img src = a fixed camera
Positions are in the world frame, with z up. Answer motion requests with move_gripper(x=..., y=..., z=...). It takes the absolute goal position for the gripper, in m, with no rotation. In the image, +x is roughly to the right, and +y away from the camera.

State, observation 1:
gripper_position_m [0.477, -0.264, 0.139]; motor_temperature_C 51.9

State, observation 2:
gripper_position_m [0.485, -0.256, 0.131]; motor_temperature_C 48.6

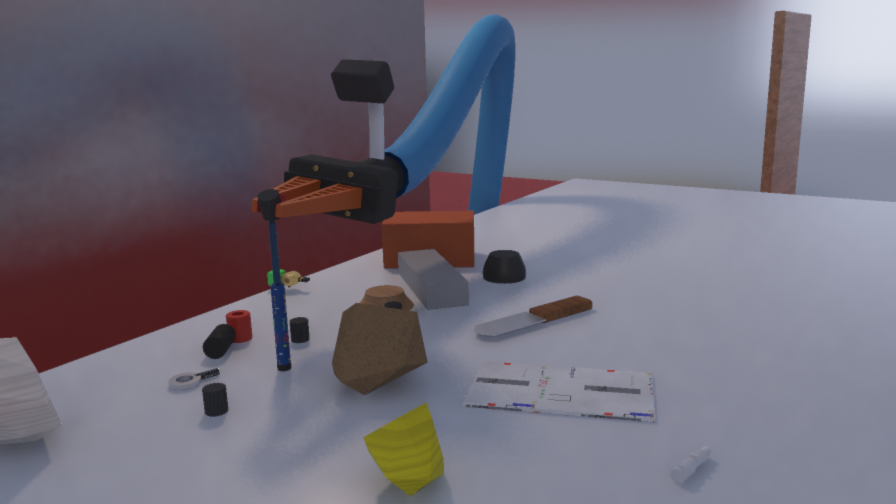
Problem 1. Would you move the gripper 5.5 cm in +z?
move_gripper(x=0.485, y=-0.256, z=0.186)
